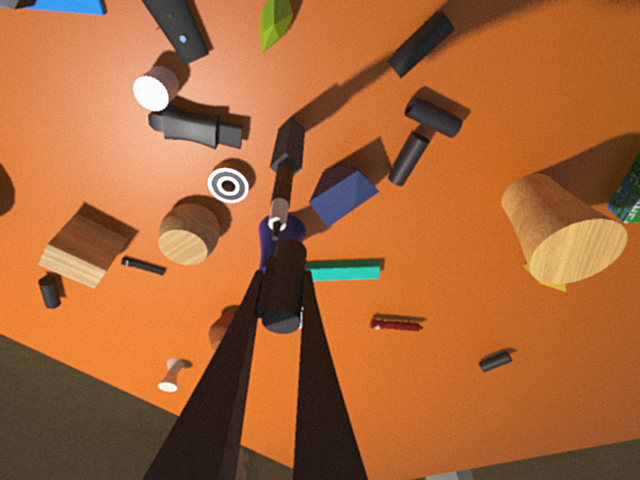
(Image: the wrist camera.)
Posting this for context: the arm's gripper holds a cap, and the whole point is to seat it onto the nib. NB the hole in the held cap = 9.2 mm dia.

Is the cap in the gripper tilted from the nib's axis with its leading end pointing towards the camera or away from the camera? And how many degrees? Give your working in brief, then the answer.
If it were straight, the cap would be seen about 43° from end-on
It's seen about 42° from end-on
Its back end leans 43 - 42 = 1° towards the camera, so its leading end points away from the camera
Answer: 1° away

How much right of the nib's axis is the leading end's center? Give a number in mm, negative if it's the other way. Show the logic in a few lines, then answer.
Leading end at [291, 250], nib at [274, 238]
Gap along the axis ≈ 7.5 mm
Pushed straight on, it lands at [292, 238]
Its miss has a component of 17.4 px right
Scale that way ≈ 2.37 px/mm
Offset = 17.4 / 2.37 = 7.3 mm
Answer: 7.3
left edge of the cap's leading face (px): [275, 248]
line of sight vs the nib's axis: 41°
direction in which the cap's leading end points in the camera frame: [0.03, -0.64, 0.77]
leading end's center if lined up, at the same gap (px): [273, 250]
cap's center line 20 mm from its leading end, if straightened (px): [287, 287]
